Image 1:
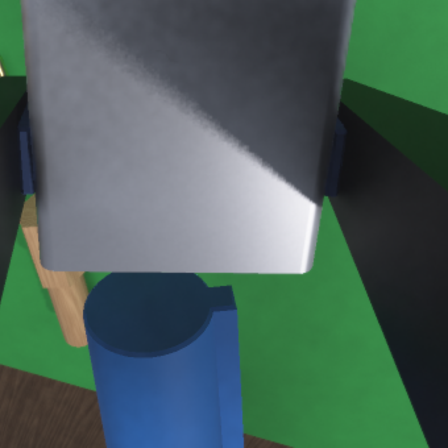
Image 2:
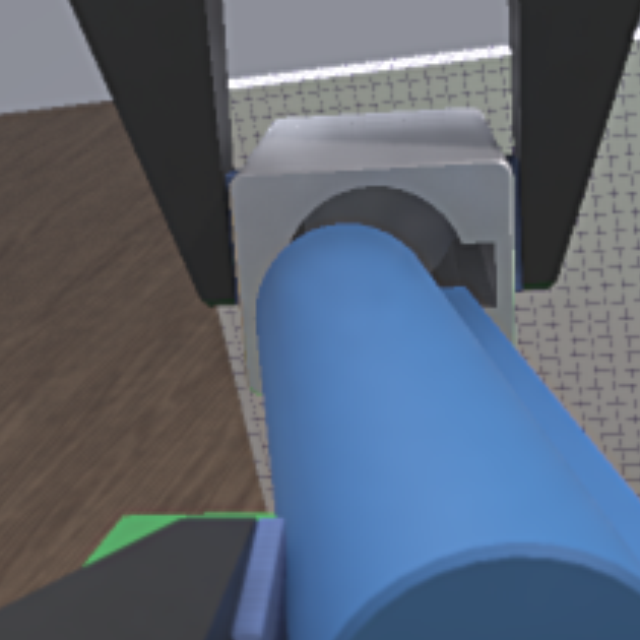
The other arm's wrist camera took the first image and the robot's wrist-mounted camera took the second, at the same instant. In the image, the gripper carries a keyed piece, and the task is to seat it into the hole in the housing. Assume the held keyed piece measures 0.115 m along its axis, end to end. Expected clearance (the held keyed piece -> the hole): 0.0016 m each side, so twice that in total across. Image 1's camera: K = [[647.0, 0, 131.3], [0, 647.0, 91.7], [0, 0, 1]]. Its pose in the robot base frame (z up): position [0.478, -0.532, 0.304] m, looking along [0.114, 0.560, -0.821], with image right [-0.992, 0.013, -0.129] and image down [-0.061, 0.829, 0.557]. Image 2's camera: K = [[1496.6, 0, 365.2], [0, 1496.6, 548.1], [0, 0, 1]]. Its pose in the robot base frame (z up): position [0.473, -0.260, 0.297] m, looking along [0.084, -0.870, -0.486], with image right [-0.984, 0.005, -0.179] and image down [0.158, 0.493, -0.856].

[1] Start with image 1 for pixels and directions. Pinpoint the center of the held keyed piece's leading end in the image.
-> x=147, y=303

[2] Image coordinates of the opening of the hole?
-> x=171, y=206

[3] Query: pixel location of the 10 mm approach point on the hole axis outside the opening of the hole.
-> x=169, y=255

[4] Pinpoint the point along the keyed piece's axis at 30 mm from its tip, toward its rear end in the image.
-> x=162, y=421

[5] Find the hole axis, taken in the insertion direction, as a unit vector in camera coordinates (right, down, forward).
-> [0.00, -0.90, -0.44]

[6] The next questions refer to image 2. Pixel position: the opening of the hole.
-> x=375, y=281

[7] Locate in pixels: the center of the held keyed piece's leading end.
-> x=345, y=314

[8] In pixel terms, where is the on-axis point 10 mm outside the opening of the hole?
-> x=374, y=297

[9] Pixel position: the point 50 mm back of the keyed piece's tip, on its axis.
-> x=386, y=421

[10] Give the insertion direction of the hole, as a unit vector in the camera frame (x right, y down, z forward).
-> [0.02, -0.37, 0.93]

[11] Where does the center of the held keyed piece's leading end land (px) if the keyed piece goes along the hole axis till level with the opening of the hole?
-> x=350, y=281

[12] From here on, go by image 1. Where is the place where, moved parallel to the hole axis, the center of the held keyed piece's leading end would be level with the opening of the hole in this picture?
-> x=149, y=207

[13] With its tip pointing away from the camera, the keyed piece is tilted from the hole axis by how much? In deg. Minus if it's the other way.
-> 1

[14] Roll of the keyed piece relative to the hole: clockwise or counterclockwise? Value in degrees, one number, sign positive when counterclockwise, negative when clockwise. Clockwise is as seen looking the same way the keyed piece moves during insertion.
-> -2

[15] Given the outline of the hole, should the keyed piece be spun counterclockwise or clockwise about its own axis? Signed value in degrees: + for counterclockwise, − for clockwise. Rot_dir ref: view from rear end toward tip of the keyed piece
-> 2

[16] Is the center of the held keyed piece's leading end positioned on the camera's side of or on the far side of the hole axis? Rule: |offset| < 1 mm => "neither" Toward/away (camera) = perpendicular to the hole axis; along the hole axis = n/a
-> neither
